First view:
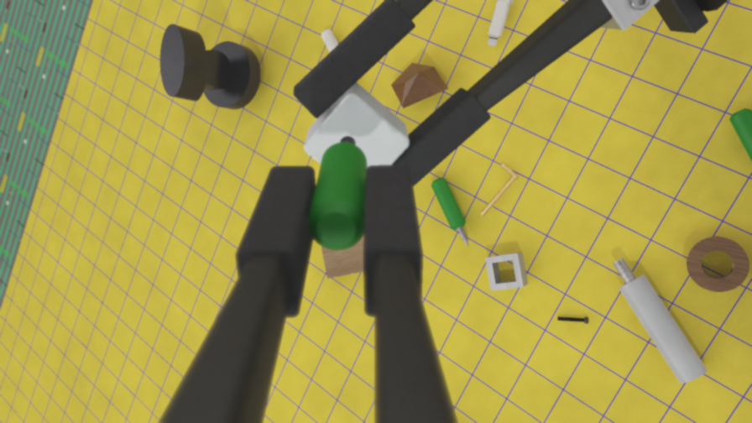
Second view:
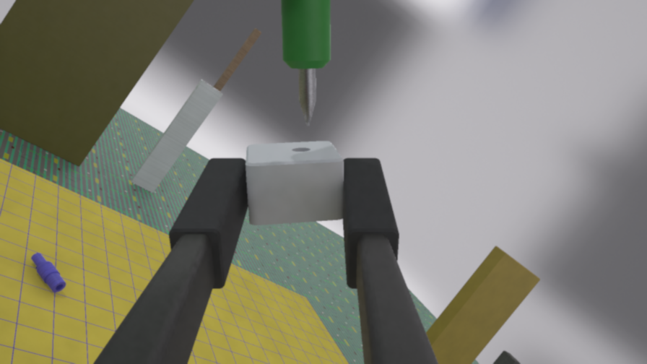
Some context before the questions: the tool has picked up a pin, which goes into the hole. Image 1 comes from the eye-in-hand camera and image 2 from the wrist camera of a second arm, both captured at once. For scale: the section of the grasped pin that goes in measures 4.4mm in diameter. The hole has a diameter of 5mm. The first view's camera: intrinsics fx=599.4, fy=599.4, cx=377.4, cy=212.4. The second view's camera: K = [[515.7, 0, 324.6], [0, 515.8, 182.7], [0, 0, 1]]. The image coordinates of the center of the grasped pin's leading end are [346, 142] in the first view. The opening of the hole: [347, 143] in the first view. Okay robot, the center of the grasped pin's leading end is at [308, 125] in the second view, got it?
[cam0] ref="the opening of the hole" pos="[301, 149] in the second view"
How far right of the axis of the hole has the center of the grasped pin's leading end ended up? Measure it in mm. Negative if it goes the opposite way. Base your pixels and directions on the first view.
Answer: -0.3
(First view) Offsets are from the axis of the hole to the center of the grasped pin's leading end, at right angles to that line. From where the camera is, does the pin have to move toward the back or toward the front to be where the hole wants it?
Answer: back
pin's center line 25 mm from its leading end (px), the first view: [342, 175]
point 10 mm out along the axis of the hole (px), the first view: [346, 155]
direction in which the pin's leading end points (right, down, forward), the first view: [-0.01, -0.44, 0.90]
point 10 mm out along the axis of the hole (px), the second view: [299, 112]
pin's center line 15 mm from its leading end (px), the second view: [306, 67]
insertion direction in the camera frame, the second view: [0.02, 0.96, 0.28]
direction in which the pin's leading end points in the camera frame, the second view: [0.01, 0.96, 0.27]
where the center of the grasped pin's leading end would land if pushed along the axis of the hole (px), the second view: [308, 151]
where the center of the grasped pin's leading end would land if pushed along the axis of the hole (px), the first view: [347, 135]
